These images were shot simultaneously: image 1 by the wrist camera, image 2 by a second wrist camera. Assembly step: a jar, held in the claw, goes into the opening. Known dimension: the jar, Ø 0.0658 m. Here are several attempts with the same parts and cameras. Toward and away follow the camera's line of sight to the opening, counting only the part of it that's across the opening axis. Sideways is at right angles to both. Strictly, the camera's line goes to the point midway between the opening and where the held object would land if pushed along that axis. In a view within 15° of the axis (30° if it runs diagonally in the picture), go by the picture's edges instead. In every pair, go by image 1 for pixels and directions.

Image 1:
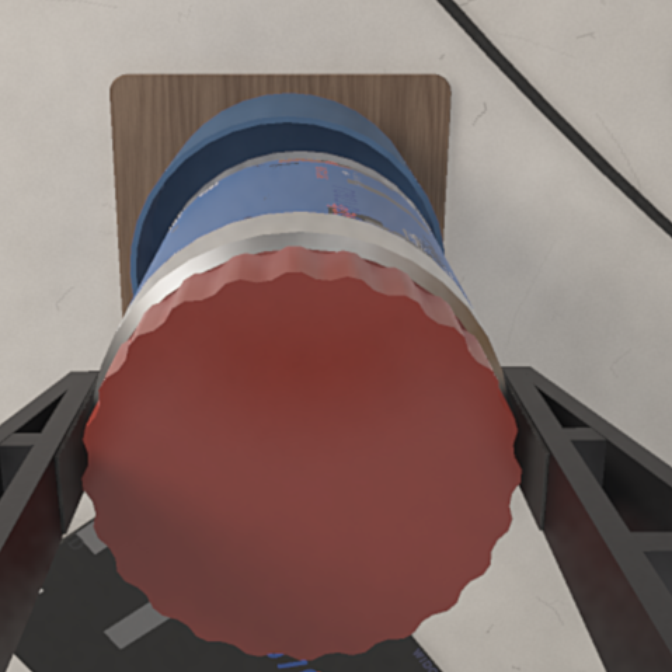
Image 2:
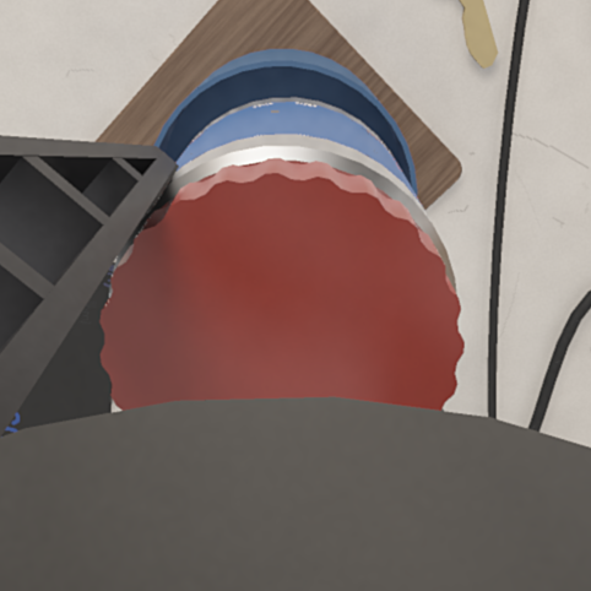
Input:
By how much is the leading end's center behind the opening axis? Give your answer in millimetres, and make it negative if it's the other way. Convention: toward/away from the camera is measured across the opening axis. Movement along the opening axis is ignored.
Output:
0.4
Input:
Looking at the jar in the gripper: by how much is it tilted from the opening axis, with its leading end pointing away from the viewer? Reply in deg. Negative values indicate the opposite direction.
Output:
-0.4
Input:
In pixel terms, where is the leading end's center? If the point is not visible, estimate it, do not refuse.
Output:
(299,289)
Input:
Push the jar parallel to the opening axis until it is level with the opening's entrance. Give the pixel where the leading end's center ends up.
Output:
(299,276)
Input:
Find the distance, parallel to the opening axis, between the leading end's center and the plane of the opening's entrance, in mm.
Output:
10.4 mm

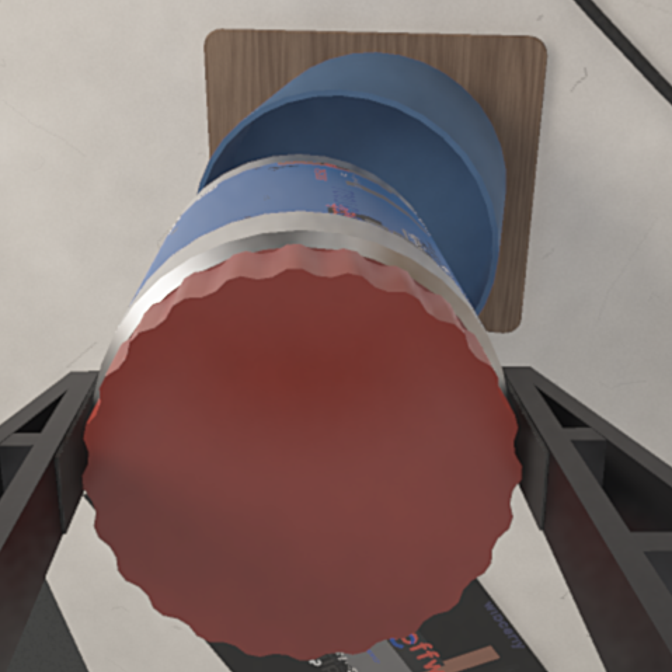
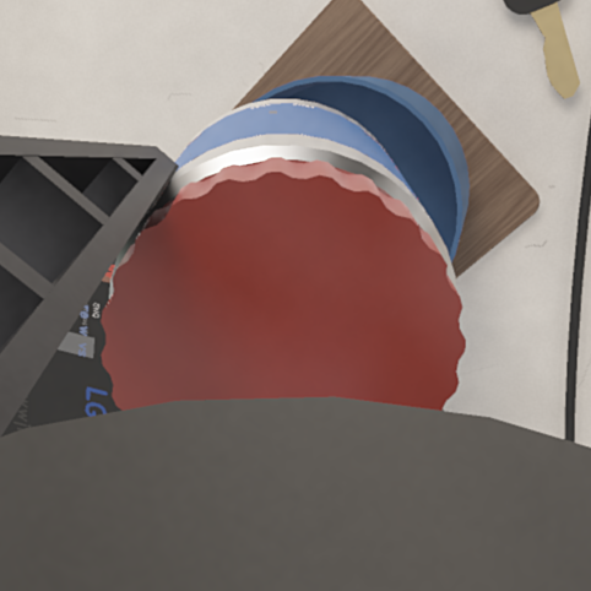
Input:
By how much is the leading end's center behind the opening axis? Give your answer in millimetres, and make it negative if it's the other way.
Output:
7.5
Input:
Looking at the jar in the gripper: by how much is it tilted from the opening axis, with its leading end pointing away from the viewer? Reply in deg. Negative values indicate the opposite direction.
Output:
12.8
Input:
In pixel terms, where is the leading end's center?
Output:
(298,293)
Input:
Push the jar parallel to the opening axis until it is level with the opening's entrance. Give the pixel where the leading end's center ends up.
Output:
(316,261)
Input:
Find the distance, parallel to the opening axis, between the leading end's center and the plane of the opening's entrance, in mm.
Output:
18.9 mm

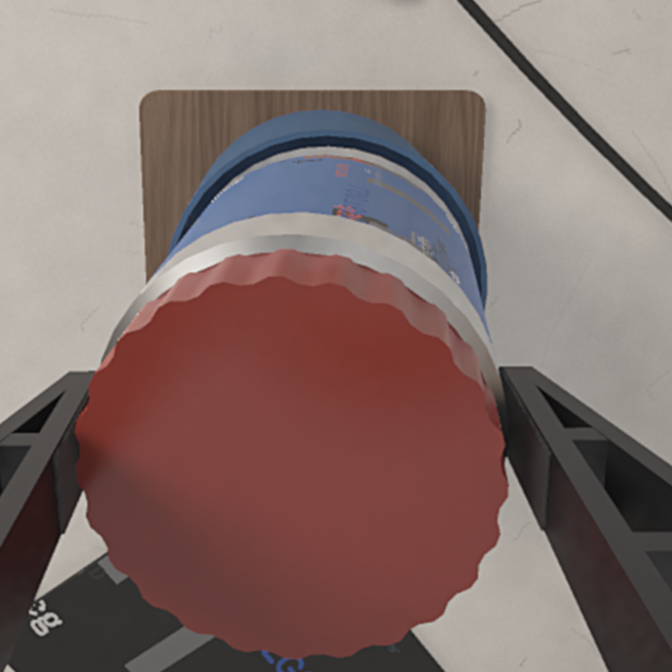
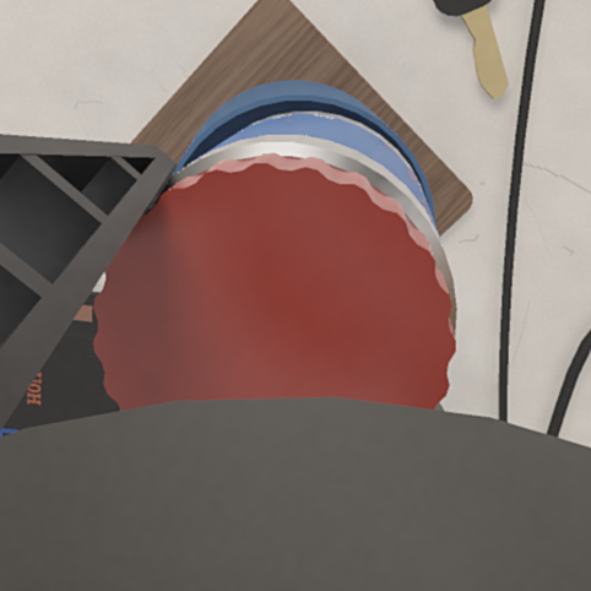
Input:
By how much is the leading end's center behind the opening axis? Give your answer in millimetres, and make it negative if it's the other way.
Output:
-2.9
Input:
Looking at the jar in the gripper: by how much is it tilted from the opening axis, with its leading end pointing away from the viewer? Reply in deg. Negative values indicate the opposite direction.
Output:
-2.7
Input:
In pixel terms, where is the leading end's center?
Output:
(327,285)
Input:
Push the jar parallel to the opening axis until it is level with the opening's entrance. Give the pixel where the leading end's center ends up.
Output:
(326,279)
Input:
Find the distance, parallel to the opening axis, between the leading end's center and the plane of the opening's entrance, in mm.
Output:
5.0 mm

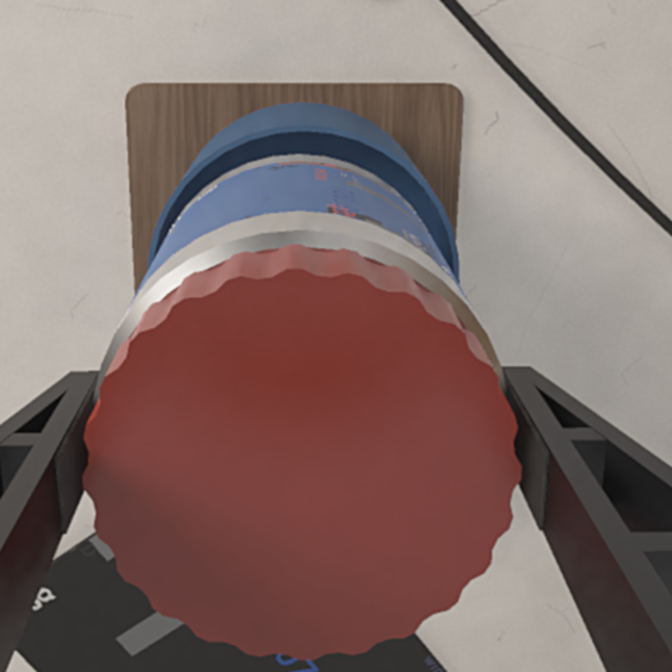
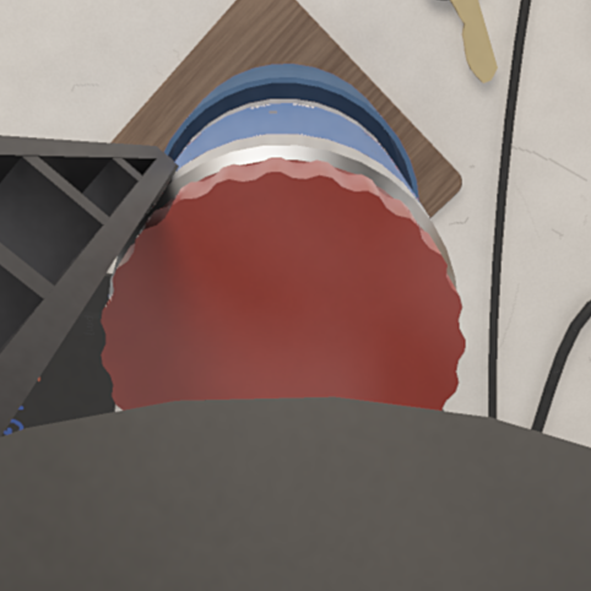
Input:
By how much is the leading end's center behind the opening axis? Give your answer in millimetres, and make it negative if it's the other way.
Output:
-0.9
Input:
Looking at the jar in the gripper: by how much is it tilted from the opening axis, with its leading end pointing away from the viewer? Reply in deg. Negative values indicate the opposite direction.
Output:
-0.2
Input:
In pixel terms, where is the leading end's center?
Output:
(298,293)
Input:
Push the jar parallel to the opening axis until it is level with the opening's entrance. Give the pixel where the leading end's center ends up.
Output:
(298,277)
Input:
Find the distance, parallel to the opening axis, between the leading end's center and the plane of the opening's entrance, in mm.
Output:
11.9 mm

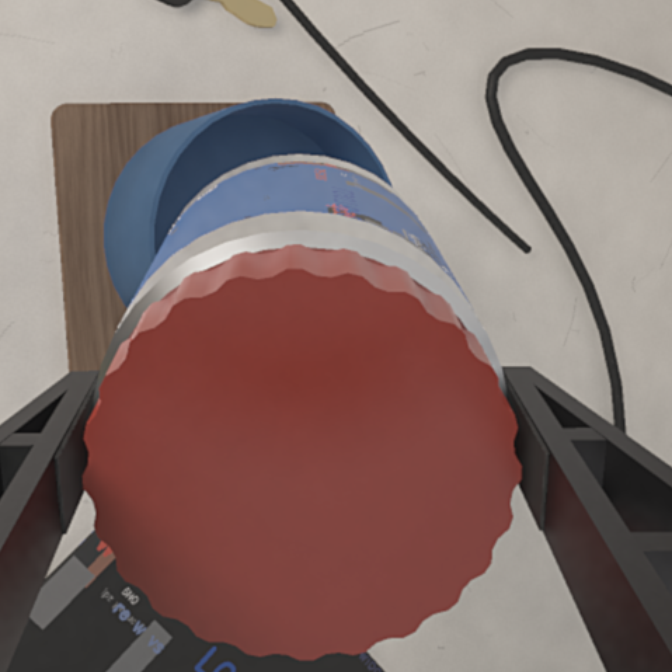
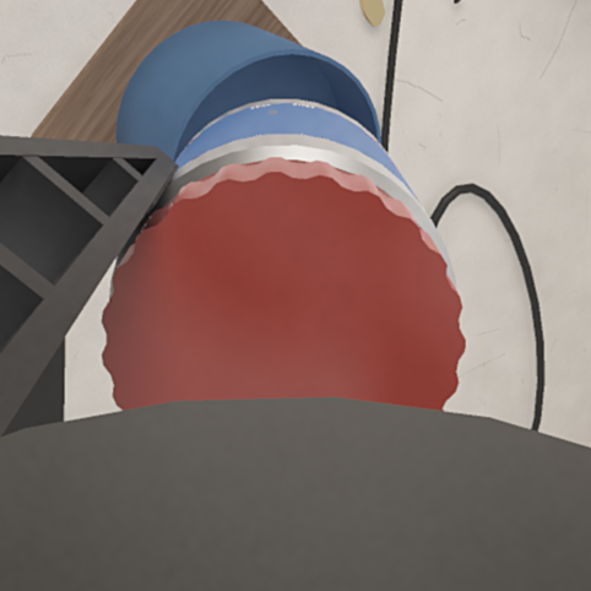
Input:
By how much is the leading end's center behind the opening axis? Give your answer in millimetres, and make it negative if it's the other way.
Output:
-12.3
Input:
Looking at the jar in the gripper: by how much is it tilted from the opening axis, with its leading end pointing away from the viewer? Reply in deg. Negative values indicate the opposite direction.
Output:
24.7
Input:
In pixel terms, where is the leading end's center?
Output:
(298,293)
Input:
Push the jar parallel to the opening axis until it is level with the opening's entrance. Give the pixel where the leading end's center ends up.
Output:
(238,284)
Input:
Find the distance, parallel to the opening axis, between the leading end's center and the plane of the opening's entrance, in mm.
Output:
36.7 mm
